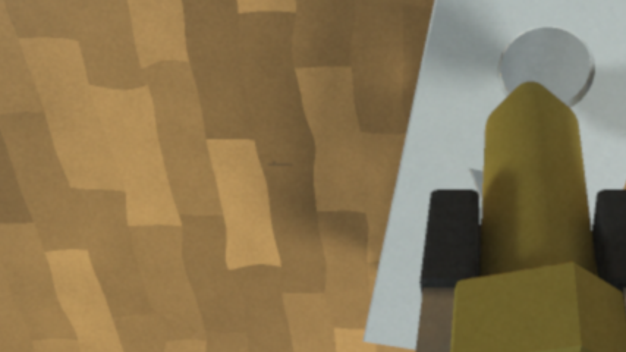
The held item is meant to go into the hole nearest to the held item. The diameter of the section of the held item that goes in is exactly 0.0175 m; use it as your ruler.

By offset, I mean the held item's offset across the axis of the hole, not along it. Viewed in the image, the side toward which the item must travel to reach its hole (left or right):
Right

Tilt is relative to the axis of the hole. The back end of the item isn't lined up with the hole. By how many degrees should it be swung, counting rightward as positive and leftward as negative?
+4°

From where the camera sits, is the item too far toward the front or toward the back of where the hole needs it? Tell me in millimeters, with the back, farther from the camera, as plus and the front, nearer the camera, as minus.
+1.4 mm

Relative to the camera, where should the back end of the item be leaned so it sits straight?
Toward the camera

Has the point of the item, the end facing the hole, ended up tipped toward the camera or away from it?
Toward the camera

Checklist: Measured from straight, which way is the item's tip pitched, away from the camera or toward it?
The tip is pitched 14° toward the camera.
